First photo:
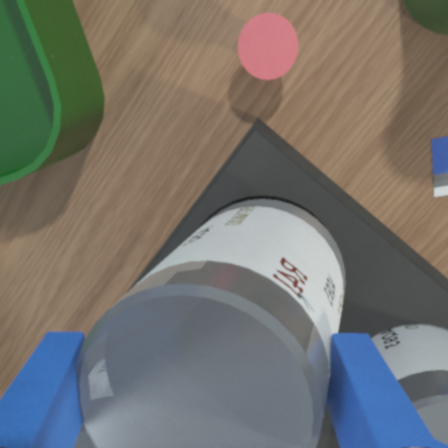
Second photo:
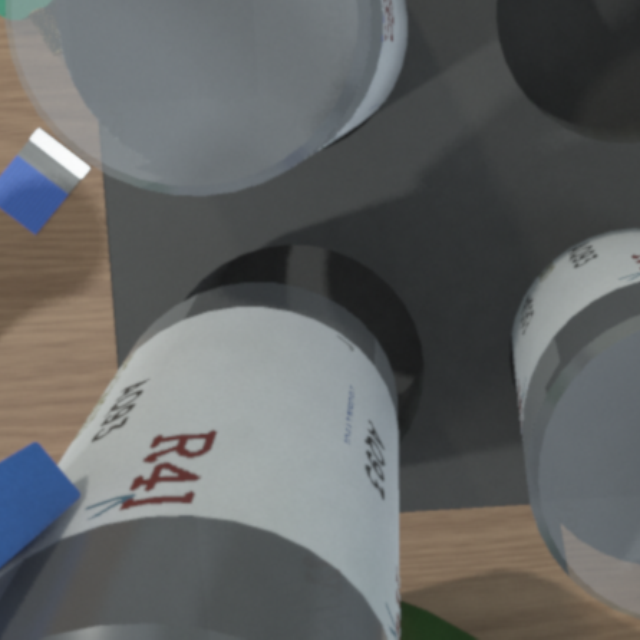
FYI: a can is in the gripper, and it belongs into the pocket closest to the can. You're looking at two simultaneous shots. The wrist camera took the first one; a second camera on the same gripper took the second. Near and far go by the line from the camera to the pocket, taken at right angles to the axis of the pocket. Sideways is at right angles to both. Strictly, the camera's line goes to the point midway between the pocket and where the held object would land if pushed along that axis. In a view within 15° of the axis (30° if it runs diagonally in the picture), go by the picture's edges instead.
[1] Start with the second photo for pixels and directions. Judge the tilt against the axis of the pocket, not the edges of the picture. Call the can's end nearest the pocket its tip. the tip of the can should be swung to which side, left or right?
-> right
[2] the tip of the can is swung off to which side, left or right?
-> left
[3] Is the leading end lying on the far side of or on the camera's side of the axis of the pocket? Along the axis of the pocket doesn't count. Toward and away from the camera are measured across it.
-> Far side
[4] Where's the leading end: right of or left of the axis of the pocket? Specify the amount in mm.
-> Left, 2.6 mm
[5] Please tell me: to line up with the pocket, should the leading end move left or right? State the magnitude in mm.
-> Right, 2.6 mm
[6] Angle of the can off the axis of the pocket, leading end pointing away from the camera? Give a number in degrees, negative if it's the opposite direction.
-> -3
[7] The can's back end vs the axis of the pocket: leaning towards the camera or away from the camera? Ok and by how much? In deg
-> Away, 3 deg
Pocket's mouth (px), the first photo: (261, 273)
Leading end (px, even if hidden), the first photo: (264, 279)
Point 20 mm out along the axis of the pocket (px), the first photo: (260, 288)
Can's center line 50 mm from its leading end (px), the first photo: (239, 325)
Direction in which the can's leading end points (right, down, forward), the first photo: [0.21, -0.41, 0.89]
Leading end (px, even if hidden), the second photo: (260, 407)
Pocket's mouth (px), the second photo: (294, 372)
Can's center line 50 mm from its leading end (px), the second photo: (219, 551)
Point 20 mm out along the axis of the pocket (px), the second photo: (276, 403)
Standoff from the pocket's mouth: 19.1 mm
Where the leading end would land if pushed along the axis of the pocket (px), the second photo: (278, 377)
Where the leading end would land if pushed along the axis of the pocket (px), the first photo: (265, 265)
